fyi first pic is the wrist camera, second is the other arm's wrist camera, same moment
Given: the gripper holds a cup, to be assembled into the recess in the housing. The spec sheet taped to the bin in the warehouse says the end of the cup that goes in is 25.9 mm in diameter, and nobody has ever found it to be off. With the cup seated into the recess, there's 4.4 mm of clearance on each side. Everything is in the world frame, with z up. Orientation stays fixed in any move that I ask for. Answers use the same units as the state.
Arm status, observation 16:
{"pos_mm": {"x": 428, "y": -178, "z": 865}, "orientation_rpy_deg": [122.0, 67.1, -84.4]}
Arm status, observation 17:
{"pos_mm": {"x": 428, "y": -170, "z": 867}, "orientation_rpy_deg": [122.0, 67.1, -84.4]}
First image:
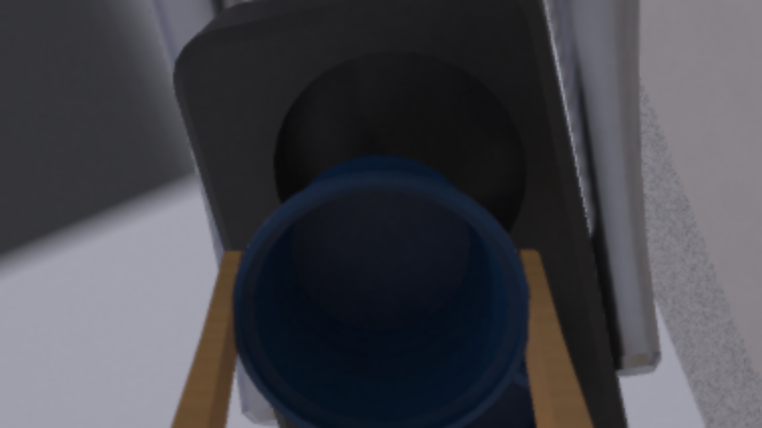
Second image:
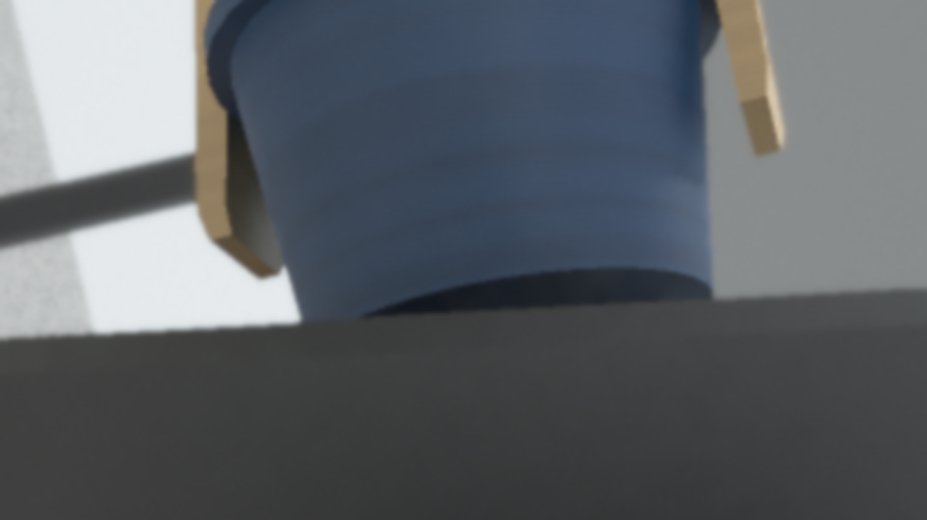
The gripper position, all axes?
{"x": 428, "y": -170, "z": 867}
